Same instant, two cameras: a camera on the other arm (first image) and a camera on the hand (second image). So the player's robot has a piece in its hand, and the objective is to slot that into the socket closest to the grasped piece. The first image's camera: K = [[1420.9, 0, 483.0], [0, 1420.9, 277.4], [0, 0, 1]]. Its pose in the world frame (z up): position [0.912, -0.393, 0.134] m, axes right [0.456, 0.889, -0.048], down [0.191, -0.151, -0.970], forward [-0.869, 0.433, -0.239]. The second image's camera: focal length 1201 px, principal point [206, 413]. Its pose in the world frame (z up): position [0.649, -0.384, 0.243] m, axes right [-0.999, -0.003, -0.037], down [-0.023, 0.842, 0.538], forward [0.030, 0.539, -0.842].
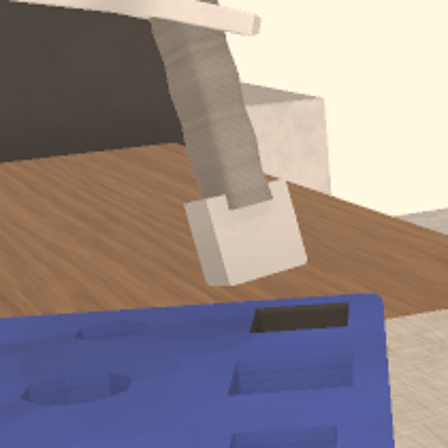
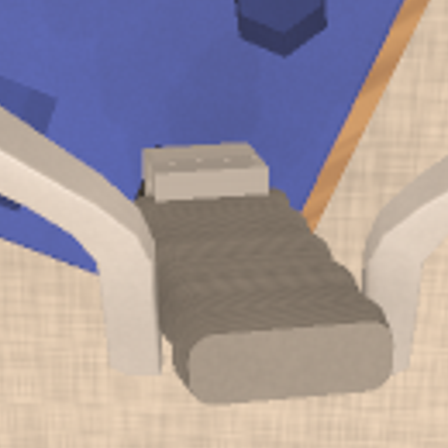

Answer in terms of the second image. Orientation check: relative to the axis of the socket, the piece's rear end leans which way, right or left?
Right
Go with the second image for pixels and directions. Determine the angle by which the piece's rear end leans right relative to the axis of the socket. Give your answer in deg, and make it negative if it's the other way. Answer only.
+10
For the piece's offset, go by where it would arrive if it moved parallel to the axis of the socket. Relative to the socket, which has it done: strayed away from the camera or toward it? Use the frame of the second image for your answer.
toward
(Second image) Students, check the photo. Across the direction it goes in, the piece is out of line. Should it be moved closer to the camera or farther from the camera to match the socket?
Farther
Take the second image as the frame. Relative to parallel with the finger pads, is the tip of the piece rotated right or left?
Left
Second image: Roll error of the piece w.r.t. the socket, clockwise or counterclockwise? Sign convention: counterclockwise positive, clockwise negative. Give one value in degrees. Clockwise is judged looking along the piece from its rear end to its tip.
+23
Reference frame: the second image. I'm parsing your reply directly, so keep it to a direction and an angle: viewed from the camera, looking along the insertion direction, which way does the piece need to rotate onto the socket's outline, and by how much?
clockwise 23°
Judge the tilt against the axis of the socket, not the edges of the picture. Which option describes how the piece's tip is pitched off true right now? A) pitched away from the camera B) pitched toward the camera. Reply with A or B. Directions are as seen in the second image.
A
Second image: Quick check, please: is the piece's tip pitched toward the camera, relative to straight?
No
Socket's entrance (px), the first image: [300, 317]
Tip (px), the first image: [257, 274]
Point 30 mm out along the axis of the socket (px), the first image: [288, 163]
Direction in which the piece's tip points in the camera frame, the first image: [0.25, 0.96, 0.12]
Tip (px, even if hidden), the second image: [195, 195]
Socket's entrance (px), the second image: [189, 217]
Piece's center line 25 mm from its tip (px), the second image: [223, 244]
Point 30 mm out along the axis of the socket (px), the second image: [178, 302]
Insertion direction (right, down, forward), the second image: [0.04, -0.54, 0.84]
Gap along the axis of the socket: 9.3 mm
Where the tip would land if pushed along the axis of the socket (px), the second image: [198, 173]
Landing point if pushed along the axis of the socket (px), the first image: [261, 321]
